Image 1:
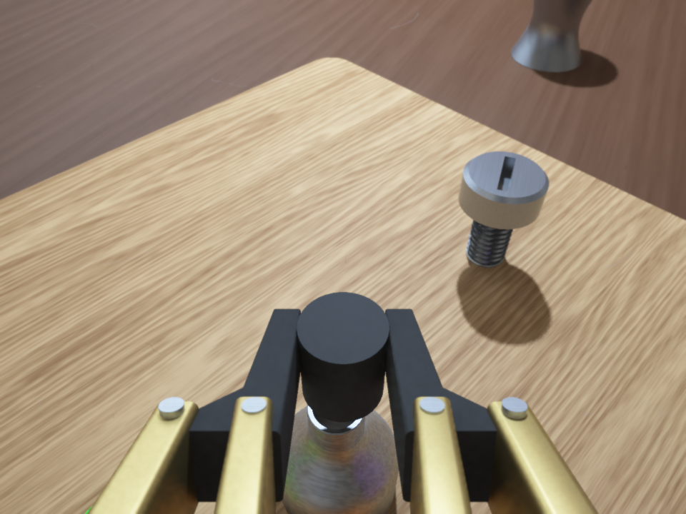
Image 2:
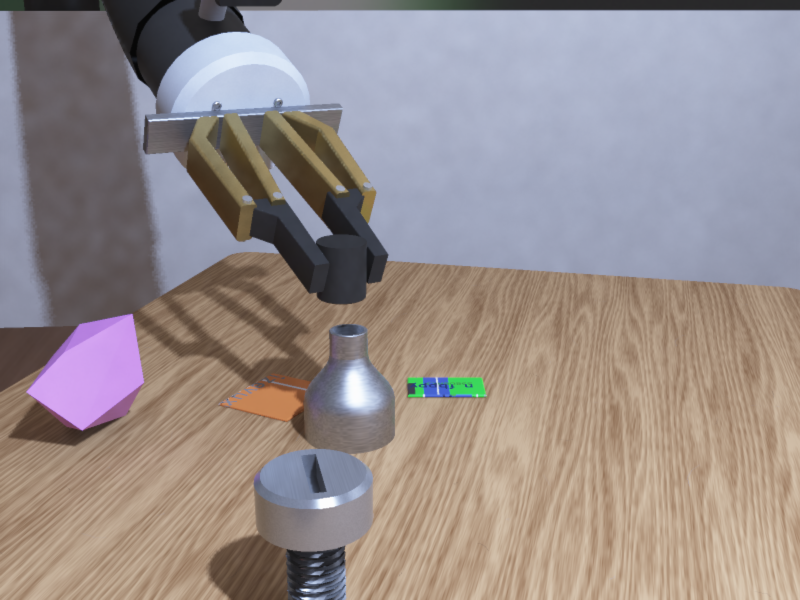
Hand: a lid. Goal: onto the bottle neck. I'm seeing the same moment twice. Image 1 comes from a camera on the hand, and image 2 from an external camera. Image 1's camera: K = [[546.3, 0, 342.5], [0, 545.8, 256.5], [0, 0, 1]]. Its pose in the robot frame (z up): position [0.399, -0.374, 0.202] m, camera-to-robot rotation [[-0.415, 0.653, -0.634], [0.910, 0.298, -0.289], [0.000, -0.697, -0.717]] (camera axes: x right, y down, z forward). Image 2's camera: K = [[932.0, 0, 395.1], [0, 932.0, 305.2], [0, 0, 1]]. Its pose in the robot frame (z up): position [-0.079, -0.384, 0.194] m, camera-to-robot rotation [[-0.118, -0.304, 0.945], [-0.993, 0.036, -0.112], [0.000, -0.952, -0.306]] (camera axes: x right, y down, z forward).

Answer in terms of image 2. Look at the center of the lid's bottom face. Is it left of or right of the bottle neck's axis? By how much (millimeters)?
Left, 2.9 mm
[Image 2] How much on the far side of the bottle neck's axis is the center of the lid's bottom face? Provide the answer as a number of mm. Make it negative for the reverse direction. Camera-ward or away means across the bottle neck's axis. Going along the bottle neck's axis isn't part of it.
1.1
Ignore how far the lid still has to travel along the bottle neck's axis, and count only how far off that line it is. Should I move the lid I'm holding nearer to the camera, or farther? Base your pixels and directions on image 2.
I should move it nearer.
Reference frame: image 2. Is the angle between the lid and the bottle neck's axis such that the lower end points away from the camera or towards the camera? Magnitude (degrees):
Away, 2.2°
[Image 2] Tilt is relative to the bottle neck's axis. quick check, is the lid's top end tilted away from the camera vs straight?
no
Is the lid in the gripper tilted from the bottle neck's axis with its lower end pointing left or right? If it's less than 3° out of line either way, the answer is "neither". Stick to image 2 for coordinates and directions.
neither
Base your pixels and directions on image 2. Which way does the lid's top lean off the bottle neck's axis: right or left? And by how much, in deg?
Right, 1.1°
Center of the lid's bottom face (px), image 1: [342, 385]
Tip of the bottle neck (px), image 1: [336, 406]
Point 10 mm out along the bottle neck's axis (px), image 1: [335, 389]
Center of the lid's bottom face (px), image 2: [341, 296]
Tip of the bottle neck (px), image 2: [348, 329]
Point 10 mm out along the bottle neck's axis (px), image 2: [348, 309]
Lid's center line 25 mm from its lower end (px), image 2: [341, 243]
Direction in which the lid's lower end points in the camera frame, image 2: [-0.02, 0.94, 0.34]
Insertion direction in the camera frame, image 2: [0.00, 0.95, 0.31]
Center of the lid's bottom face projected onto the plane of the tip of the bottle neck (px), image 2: [342, 329]
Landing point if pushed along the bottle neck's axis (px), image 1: [342, 413]
